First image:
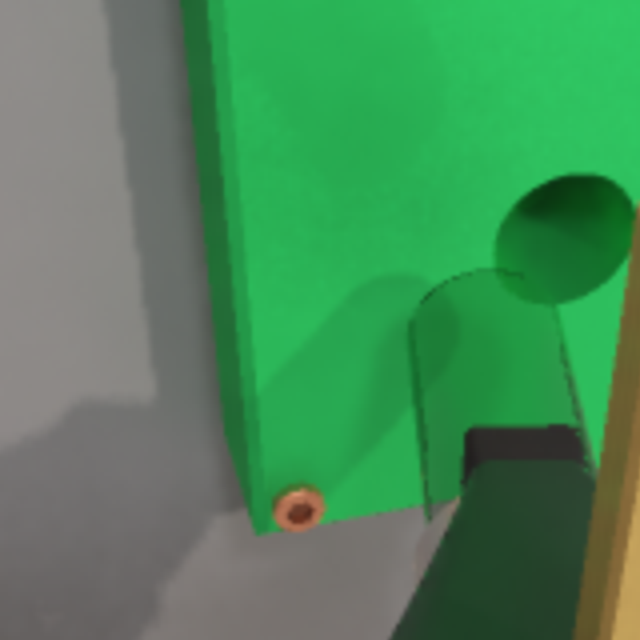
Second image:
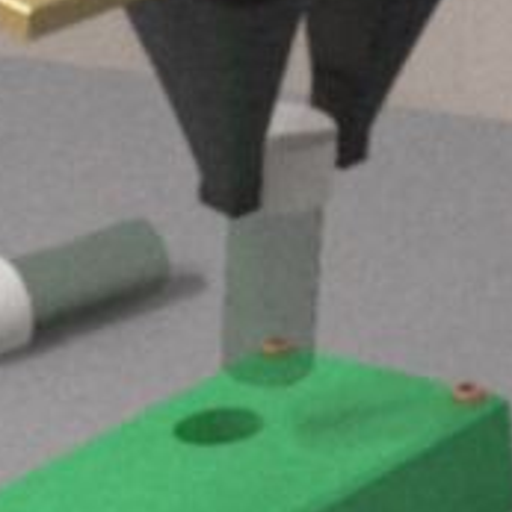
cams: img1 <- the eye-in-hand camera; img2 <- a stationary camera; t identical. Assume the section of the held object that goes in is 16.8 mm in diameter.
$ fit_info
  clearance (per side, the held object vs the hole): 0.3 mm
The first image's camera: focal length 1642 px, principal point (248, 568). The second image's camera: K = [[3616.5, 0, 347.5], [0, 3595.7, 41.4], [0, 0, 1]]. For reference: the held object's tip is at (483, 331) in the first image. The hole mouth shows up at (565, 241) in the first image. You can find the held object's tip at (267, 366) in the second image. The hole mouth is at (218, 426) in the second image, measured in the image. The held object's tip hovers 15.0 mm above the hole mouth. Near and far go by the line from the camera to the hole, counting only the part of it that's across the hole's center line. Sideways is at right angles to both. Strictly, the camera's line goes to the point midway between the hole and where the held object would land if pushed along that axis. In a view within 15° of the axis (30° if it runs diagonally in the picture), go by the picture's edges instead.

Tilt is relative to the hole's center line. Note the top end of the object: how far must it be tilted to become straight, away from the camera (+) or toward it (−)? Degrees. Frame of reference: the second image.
8.1°
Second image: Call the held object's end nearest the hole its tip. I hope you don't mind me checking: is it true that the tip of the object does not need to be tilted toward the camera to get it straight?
No
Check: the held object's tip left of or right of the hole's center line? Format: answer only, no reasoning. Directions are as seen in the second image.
Right
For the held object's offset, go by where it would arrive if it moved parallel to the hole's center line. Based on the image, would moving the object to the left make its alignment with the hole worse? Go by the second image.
No
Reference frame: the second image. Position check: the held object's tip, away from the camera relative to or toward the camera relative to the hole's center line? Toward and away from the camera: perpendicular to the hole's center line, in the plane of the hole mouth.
Toward
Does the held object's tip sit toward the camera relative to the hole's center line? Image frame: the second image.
Yes
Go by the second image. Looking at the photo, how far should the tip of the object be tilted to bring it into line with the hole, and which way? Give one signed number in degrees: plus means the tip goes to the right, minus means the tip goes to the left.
8.2°
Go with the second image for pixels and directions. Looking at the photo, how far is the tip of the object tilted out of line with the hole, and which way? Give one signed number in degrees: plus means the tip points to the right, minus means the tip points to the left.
-8.2°
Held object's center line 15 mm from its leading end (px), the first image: (497, 415)
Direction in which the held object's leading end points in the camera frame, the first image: [0.01, -0.68, 0.74]
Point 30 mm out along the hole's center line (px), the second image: (200, 276)
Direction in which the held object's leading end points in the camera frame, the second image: [-0.05, 0.90, 0.42]
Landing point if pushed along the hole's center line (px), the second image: (275, 442)
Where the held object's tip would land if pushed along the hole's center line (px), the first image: (444, 259)
